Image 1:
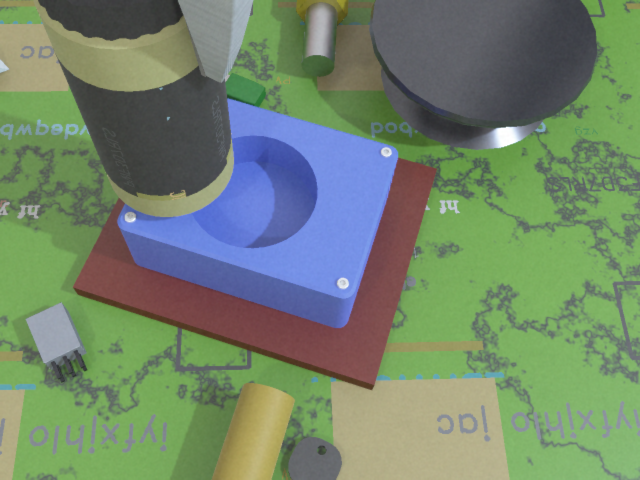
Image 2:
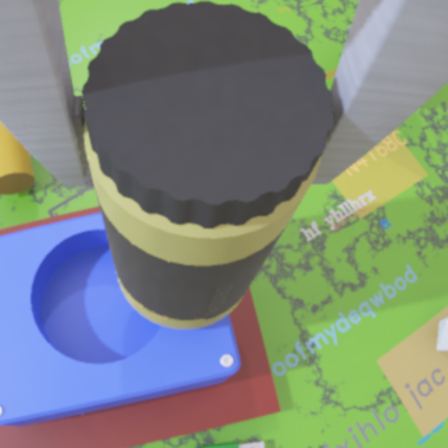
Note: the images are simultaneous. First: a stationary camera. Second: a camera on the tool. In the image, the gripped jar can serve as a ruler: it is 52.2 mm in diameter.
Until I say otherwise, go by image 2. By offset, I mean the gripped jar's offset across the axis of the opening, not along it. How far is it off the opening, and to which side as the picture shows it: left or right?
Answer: 34.1 mm to the right
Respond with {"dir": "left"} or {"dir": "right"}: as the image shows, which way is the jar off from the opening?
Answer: {"dir": "right"}
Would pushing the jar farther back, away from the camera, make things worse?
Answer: Yes
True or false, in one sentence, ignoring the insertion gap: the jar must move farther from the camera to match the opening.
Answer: False, it must not move farther from the camera.
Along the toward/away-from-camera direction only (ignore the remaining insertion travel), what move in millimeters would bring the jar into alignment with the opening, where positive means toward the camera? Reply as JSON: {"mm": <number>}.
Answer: {"mm": 6.9}
